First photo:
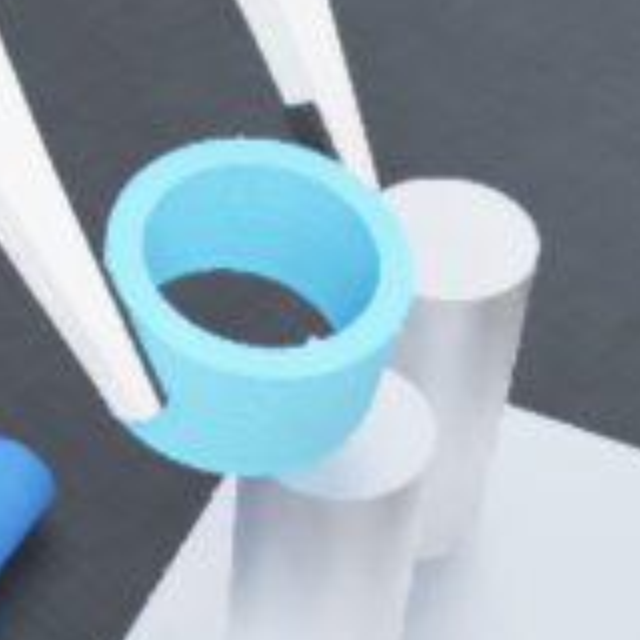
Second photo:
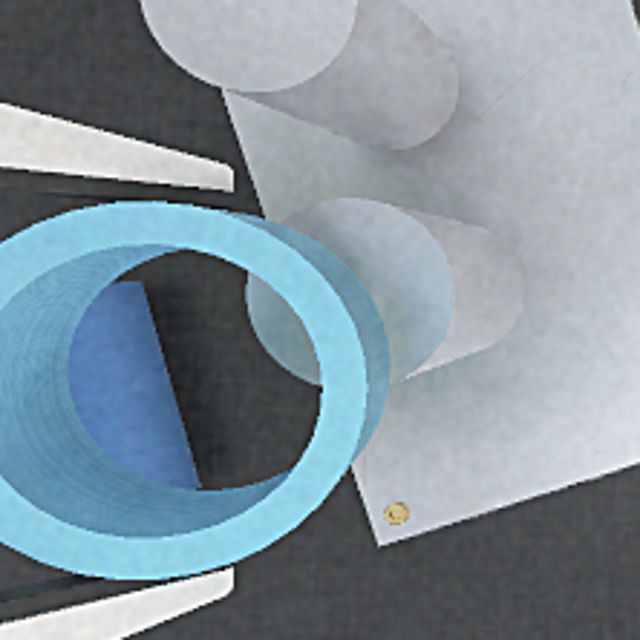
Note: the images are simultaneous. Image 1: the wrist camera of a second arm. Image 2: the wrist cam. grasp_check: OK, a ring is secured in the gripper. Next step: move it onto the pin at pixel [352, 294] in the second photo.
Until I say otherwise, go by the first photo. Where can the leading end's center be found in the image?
x=233, y=355
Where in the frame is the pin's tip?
x=337, y=425
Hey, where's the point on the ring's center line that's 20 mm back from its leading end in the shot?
x=260, y=254
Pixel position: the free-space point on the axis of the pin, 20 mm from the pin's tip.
x=351, y=315
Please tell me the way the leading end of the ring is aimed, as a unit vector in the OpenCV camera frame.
[-0.05, 0.58, 0.81]
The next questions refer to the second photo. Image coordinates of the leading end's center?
x=216, y=369
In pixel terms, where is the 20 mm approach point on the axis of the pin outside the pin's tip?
x=290, y=298
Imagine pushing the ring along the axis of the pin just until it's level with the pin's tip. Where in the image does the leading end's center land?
x=259, y=360
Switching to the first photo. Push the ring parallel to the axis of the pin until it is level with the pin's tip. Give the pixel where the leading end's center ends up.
x=229, y=416
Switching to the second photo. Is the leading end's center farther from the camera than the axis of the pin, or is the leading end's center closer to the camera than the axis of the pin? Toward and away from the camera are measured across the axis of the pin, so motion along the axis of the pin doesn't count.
Farther
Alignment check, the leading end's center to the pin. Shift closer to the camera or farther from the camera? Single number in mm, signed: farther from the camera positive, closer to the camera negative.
-12.2
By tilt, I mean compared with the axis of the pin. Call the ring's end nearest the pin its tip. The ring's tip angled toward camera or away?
away
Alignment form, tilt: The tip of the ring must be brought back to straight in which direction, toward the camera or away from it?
The tip must be brought back 9° toward the camera.
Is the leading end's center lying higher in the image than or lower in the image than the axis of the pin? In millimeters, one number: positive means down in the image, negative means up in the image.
+6.7
